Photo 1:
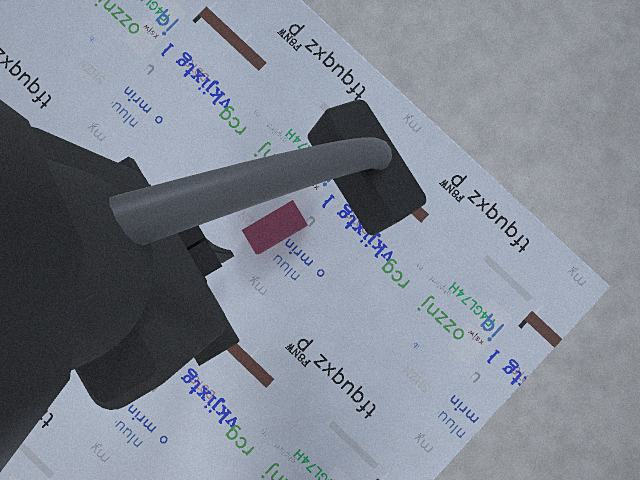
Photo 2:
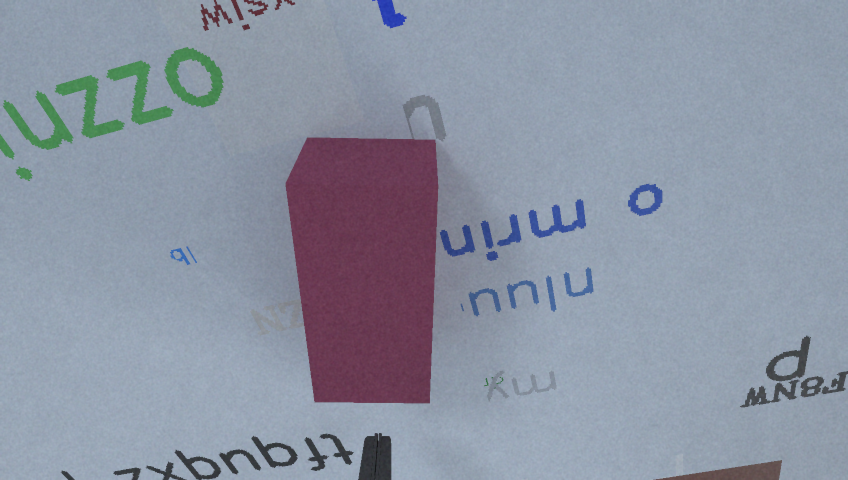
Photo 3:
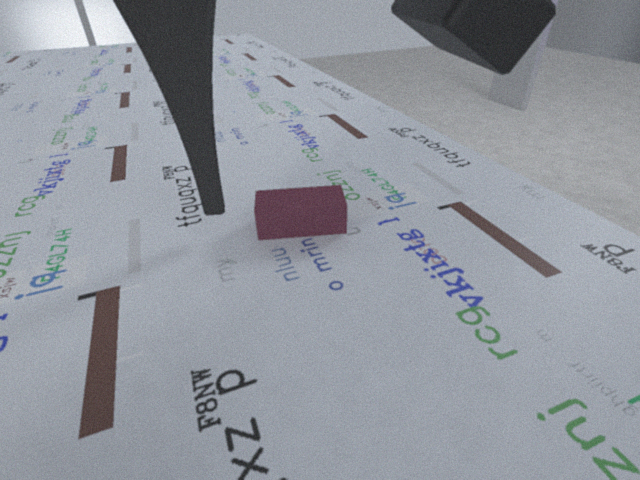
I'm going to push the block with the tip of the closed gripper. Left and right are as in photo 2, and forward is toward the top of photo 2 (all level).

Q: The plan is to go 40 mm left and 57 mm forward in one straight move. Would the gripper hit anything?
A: Yes
